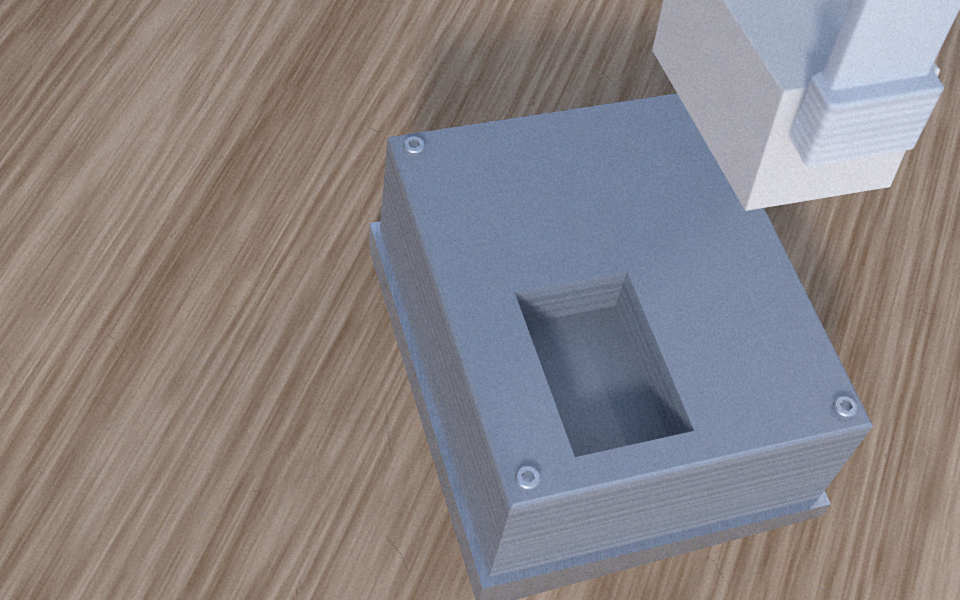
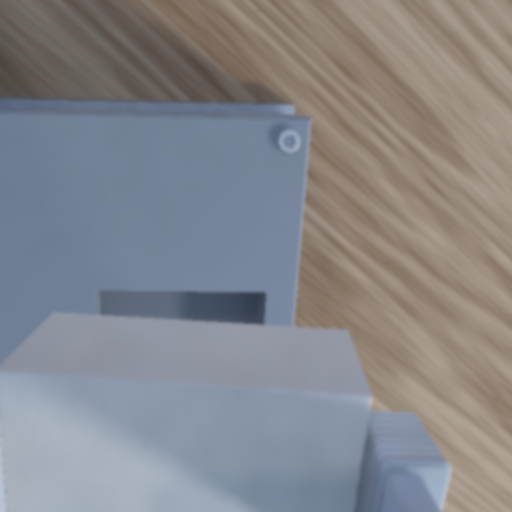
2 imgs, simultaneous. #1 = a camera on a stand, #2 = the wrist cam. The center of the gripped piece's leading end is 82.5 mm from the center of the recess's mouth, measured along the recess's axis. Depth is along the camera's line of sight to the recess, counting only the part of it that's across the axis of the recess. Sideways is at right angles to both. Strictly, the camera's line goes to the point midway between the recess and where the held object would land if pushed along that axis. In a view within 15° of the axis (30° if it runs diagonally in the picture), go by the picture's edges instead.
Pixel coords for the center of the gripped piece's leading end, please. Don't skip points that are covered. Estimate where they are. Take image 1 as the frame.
(766, 116)
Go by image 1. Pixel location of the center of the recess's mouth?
(602, 360)
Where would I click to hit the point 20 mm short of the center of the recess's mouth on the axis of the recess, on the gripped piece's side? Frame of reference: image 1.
(619, 313)
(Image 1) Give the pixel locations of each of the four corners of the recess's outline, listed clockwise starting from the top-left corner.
(514, 292), (627, 271), (694, 430), (574, 457)
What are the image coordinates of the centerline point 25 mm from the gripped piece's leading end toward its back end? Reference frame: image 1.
(800, 6)
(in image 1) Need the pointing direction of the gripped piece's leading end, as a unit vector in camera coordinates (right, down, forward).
[-0.08, 0.65, 0.76]
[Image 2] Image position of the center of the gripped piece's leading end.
(195, 407)
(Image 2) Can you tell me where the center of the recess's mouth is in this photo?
(180, 344)
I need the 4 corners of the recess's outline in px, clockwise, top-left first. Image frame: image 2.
(94, 290), (266, 292), (259, 394), (98, 393)
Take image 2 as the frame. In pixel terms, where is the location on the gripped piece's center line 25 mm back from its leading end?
(177, 482)
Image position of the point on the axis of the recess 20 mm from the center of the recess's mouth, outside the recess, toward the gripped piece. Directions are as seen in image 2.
(182, 369)
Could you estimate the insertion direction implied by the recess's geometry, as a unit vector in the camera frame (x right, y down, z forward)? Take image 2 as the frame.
[-0.03, -0.42, 0.91]
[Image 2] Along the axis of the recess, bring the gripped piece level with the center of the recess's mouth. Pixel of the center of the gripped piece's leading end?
(182, 285)
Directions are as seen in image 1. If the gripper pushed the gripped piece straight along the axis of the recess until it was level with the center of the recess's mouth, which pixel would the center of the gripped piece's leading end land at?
(665, 348)
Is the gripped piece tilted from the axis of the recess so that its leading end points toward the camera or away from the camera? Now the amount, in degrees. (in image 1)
toward, 6 deg
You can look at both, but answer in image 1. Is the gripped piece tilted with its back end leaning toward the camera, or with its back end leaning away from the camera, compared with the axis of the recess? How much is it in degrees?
away, 6 deg
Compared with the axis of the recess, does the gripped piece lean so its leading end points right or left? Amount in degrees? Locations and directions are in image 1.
right, 5 deg
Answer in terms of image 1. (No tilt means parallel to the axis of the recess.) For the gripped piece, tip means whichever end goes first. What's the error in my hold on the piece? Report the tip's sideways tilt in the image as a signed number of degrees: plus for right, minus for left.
5°
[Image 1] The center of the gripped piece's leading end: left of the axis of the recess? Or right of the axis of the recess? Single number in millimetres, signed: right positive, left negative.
13
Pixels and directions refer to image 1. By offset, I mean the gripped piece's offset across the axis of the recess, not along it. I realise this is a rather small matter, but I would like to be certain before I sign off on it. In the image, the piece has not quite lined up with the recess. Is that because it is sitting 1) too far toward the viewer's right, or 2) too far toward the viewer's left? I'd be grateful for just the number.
1
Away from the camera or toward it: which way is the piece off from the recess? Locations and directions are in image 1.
away
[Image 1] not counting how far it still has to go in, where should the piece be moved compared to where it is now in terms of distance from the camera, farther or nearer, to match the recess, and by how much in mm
nearer, 10 mm
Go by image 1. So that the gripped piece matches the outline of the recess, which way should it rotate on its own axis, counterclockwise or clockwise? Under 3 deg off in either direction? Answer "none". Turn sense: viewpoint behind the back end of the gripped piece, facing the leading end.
none
